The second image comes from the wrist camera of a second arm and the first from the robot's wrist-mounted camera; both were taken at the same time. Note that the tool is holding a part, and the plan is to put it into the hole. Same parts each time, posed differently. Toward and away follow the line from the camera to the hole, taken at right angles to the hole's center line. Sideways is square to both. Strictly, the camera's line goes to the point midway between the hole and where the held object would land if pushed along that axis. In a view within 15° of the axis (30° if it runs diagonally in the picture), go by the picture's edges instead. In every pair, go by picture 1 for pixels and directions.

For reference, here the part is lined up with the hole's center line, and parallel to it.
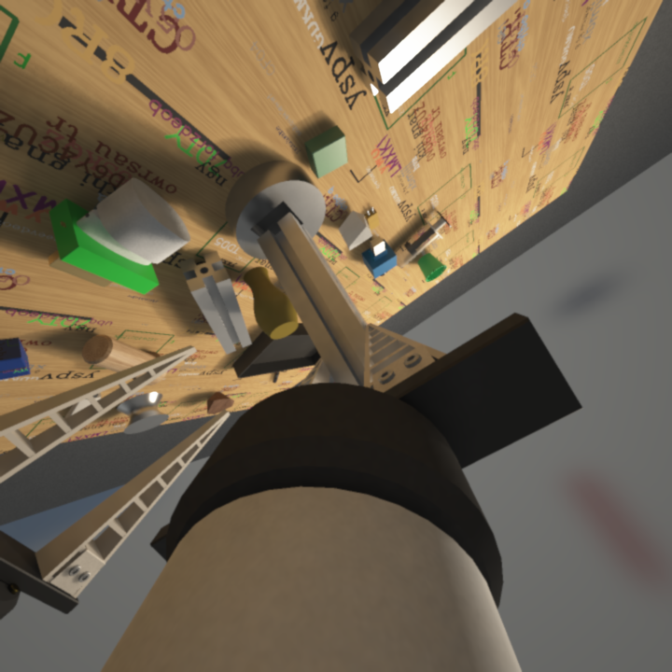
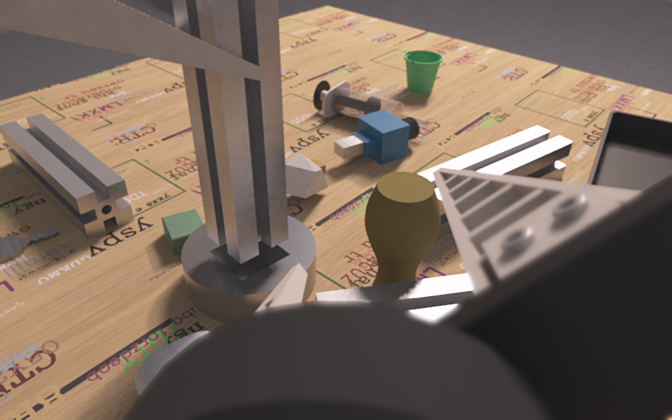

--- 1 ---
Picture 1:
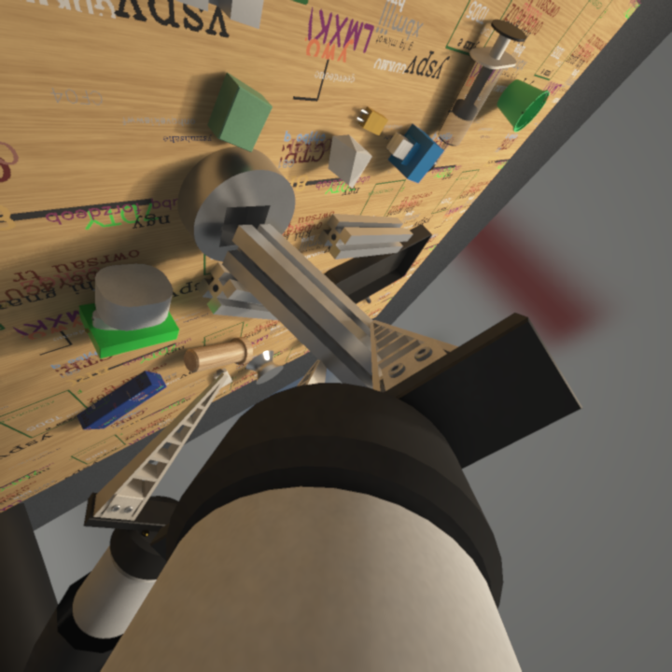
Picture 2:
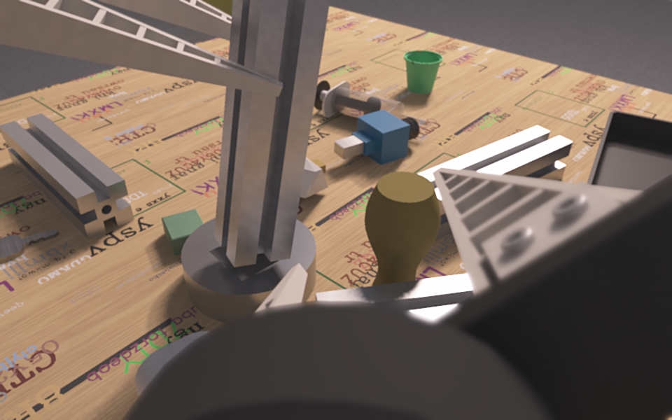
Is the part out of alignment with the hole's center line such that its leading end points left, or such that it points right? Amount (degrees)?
10 degrees left

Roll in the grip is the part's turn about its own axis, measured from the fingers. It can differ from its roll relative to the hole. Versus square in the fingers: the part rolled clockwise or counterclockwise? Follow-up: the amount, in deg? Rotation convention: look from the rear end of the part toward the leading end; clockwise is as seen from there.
22 degrees counterclockwise

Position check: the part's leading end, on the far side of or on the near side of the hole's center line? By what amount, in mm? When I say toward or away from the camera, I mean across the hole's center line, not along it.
3.5 mm to the far side

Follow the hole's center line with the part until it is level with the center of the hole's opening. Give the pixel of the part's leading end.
(239, 234)

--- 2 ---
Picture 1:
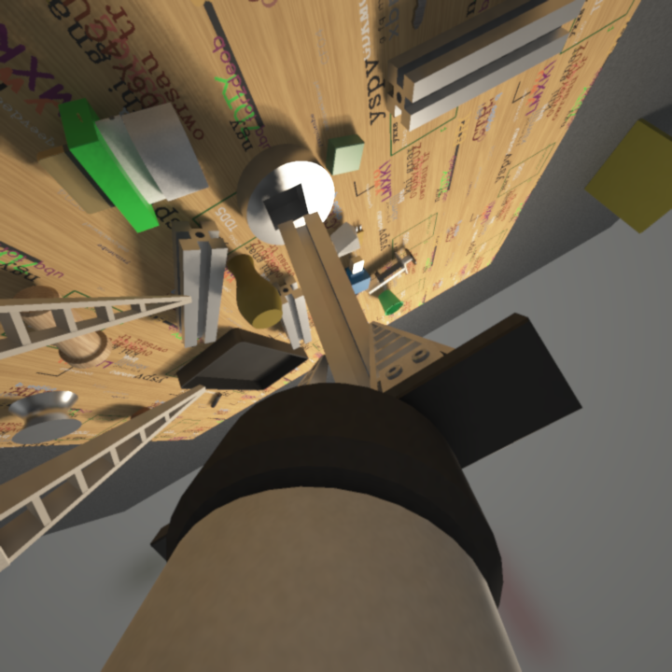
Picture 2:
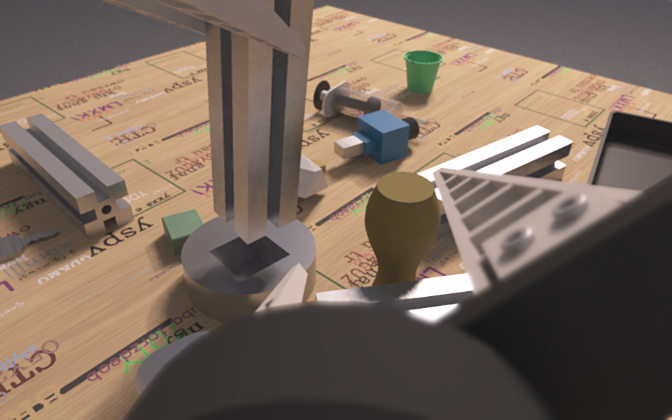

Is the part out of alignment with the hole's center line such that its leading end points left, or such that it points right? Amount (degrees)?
8 degrees right

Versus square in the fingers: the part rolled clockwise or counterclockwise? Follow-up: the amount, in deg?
19 degrees clockwise

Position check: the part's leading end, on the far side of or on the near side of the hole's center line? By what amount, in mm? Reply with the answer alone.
5.4 mm to the far side

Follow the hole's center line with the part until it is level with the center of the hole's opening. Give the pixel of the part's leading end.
(289, 213)

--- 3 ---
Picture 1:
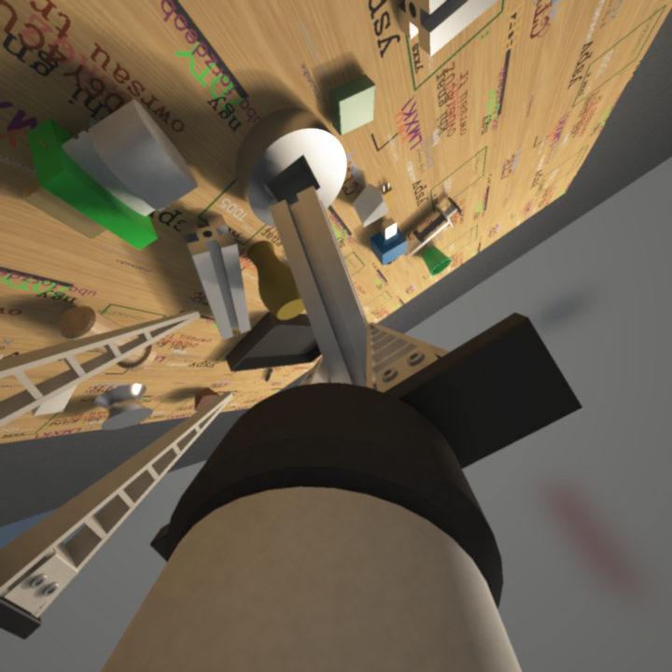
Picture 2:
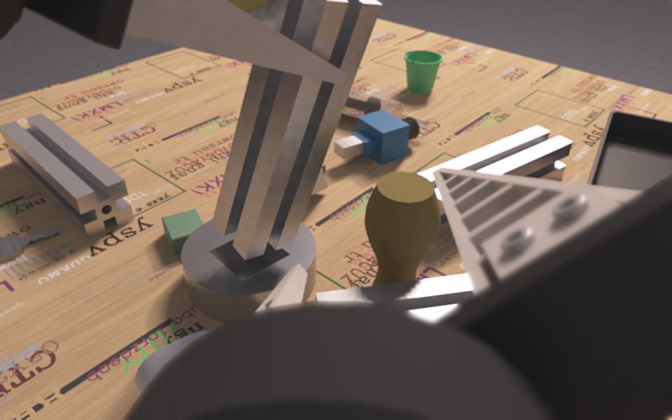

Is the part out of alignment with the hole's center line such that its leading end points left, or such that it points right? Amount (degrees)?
12 degrees right

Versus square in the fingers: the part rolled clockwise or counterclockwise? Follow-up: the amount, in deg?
3 degrees clockwise

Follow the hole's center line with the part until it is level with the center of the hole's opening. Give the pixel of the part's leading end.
(288, 191)

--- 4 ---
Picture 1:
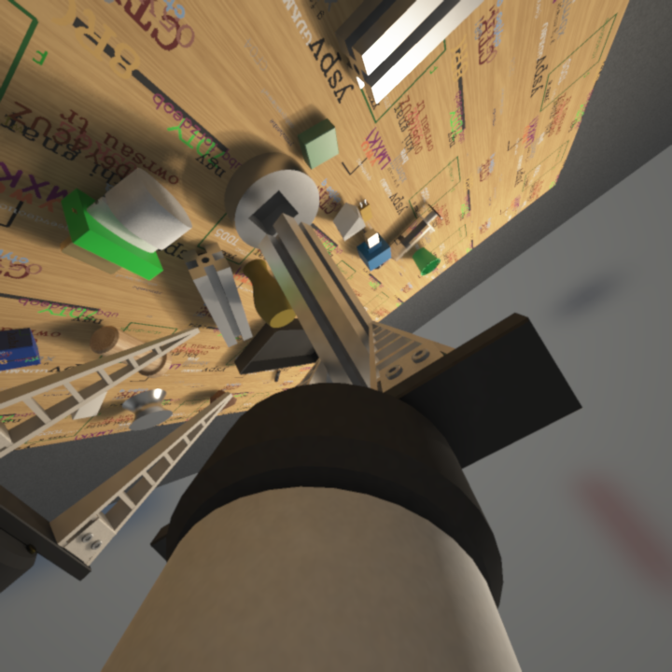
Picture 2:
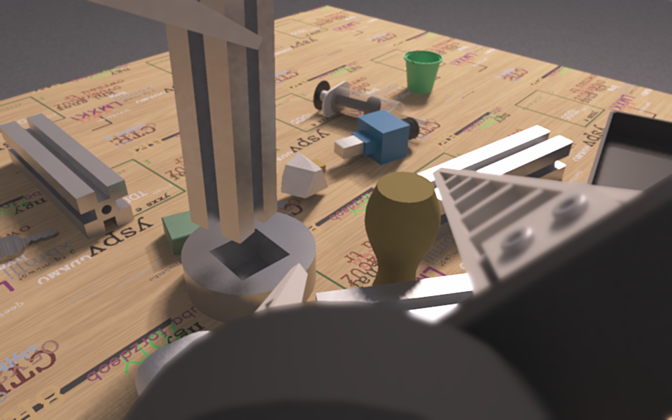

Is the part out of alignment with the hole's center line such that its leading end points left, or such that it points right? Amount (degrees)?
2 degrees right

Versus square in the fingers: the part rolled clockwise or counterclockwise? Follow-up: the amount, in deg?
17 degrees counterclockwise

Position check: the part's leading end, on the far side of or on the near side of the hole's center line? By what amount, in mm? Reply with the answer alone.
6.5 mm to the near side

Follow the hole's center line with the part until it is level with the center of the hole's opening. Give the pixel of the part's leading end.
(269, 211)

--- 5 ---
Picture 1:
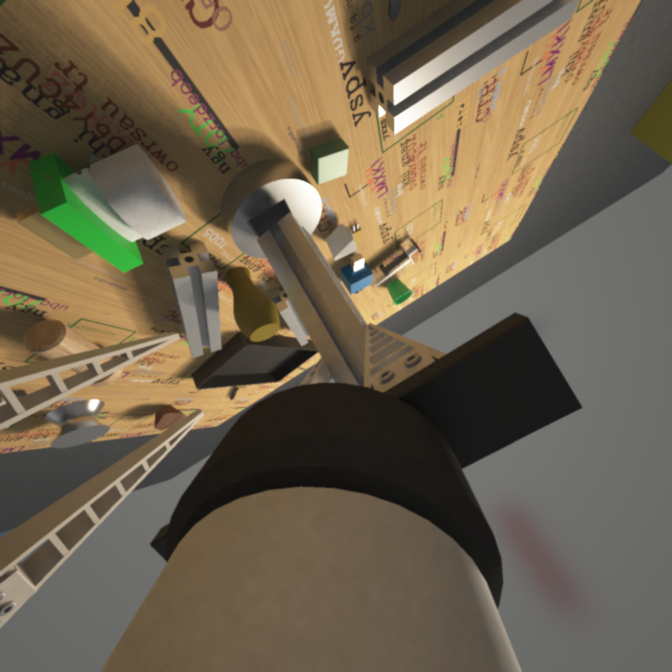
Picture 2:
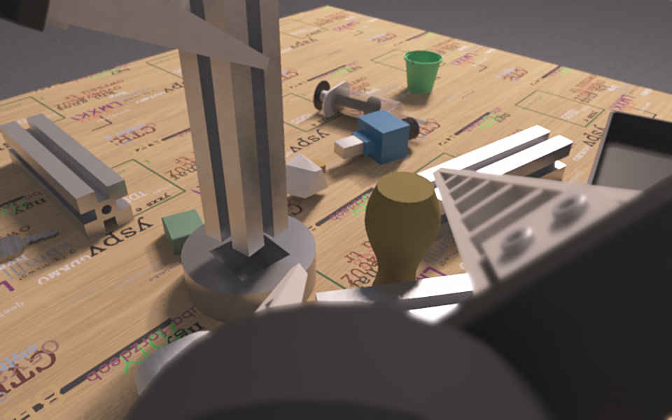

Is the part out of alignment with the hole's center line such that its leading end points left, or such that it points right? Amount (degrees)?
0 degrees

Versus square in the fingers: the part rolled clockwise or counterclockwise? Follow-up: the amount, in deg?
0 degrees

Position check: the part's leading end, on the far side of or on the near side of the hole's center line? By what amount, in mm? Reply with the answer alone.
1.3 mm to the far side

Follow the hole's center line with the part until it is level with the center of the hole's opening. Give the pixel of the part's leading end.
(276, 223)
